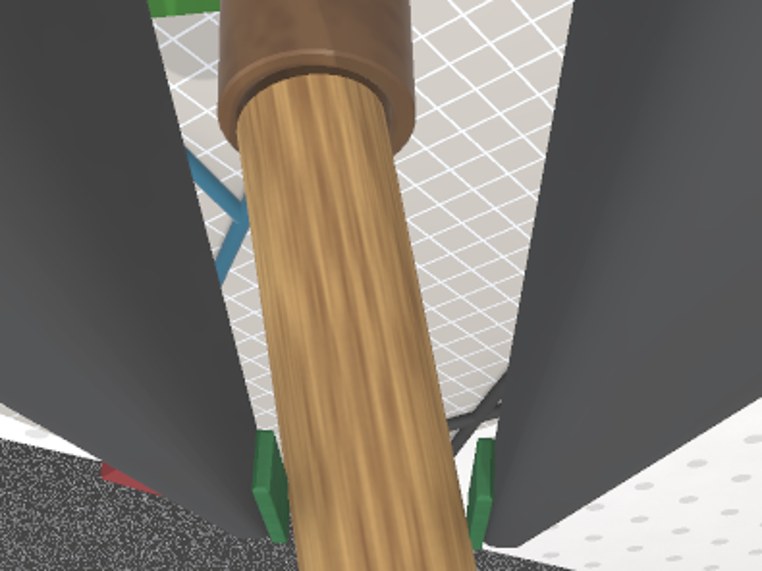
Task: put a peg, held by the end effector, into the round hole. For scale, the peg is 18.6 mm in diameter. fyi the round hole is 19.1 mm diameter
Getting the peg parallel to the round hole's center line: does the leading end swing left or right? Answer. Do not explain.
Right

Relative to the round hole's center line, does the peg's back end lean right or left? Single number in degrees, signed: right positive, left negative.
+7

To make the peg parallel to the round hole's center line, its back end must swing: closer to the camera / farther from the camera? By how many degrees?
1 deg farther

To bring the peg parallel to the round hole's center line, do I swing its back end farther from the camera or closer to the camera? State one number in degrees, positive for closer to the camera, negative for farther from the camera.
-1

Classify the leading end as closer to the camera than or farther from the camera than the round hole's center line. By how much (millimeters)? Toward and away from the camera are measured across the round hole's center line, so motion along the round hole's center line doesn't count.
3 mm closer
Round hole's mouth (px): [317, 121]
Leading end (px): [311, 126]
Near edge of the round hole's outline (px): [317, 70]
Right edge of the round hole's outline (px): [391, 122]
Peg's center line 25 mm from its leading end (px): [340, 296]
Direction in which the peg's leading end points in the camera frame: [-0.18, -0.90, 0.39]
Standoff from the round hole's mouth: 3 mm
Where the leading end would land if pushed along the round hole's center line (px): [311, 106]
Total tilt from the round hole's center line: 7 deg
